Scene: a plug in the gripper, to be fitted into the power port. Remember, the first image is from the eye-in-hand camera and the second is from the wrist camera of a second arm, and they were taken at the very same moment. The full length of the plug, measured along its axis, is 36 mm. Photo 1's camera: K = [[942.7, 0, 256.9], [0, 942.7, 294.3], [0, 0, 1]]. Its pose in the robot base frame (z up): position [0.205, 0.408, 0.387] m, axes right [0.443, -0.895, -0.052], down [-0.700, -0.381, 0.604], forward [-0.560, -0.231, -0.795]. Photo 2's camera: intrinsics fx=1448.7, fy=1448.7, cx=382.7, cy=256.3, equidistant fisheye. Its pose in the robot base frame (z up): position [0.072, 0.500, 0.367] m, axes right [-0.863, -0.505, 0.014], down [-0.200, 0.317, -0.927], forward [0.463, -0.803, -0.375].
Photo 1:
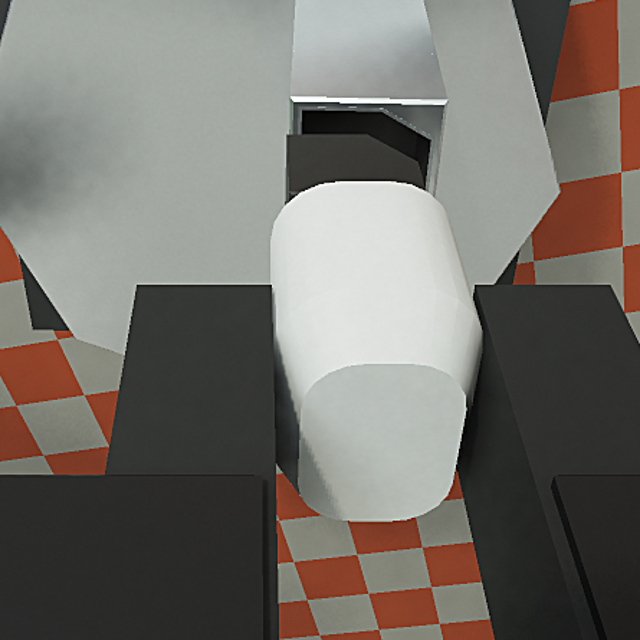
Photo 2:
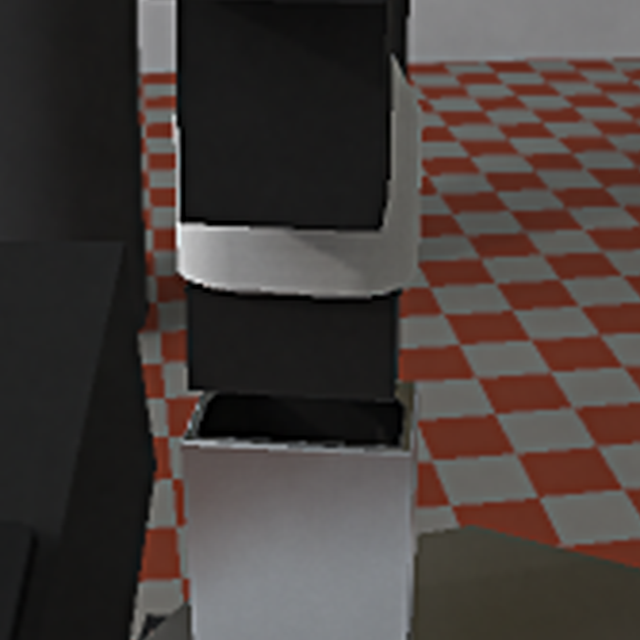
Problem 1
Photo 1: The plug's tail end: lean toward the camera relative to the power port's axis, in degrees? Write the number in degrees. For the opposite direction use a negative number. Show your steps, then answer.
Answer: Tip at [347, 220]
30 mm back along its center line: [372, 398]
If it were straight, that would be at [355, 396]
The difference has a component of 3.2 px away from the camera
At about 7.92 px/mm, that's 3.2 / 7.92 = 0.4 mm
Its tail end leans asin(0.4 / 30) = 1° that way, so its tip points toward the camera
Answer: -1
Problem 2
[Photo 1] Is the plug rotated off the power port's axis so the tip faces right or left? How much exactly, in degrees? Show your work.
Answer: Tip at [347, 220]
30 mm back along its center line: [372, 398]
If it were straight, that would be at [355, 396]
The difference has a component of 16.6 px right
At about 10.88 px/mm, that's 16.6 / 10.88 = 1.5 mm
Its tail end leans asin(1.5 / 30) = 3° that way, so its tip points left
Answer: left, 3 degrees
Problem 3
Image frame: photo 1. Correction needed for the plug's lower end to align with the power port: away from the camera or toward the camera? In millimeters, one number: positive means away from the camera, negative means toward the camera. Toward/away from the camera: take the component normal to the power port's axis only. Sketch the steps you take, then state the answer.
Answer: Photo 1: tip at [347, 220], power port at [361, 197]
Photo 2: tip at [298, 370], power port at [304, 409]
Let g be the gap along the axis, d the offset away from photo 1's camera, and s the offset to the right in photo 1
s ≈ -1.8 mm
In photo 1 it looks 2.5 mm out along the axis: 0.52 g + 0.85 d + 0.01 s = 2.5
In photo 2 it looks 4.5 mm out along the axis: 0.88 g - 0.01 d + 0.47 s = 4.5
Solving: g = 6.1 mm, d = -0.7 mm
Answer: 0.7
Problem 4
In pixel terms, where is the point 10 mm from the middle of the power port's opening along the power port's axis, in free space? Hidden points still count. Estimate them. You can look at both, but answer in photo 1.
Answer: [364, 243]
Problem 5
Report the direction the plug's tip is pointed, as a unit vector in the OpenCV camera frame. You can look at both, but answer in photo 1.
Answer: [0.00, -0.61, 0.79]
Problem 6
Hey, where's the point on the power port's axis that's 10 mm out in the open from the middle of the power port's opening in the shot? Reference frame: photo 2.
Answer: [303, 332]
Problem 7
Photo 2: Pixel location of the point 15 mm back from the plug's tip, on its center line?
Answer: [298, 246]
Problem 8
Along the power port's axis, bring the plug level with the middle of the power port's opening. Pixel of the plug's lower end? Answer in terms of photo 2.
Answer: [298, 417]
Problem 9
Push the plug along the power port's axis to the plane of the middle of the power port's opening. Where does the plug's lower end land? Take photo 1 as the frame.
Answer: [346, 194]
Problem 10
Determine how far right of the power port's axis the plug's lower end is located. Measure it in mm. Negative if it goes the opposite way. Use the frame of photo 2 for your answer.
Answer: -0.7
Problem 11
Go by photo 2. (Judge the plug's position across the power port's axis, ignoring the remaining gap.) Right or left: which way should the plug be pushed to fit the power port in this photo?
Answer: It should be pushed to the right.
